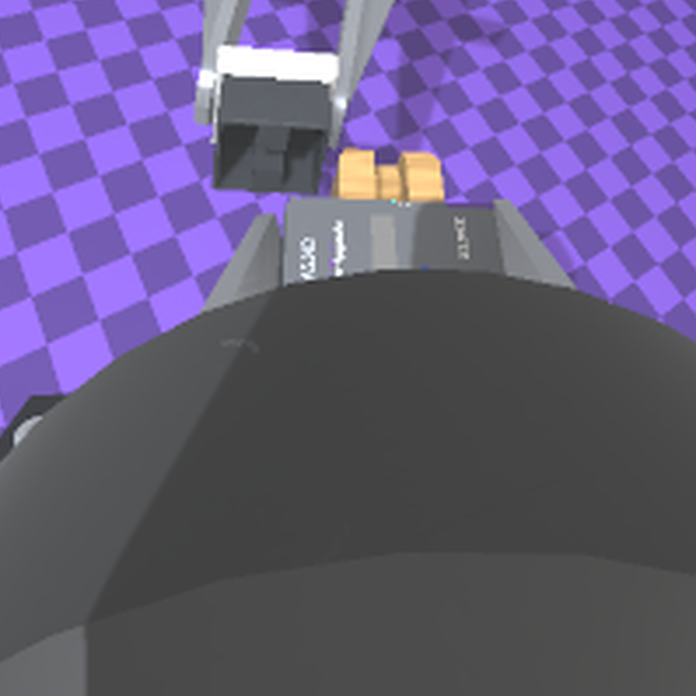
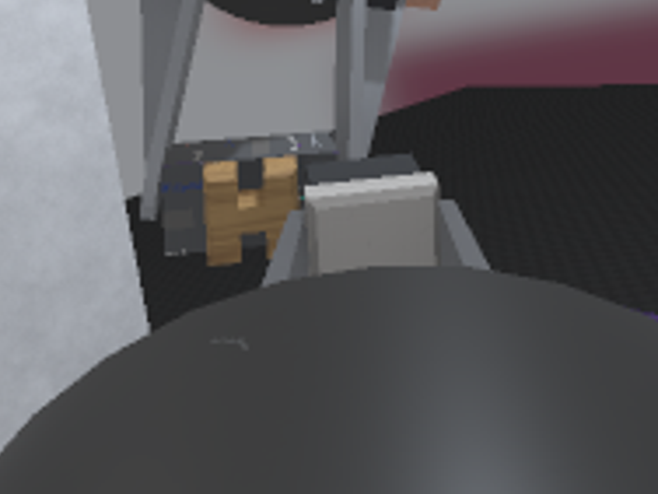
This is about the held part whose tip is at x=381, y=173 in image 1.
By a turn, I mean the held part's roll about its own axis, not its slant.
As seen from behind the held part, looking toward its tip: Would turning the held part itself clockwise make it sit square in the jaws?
No
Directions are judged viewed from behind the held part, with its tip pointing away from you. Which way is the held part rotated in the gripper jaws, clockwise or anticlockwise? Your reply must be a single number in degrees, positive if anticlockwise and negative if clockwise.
-11
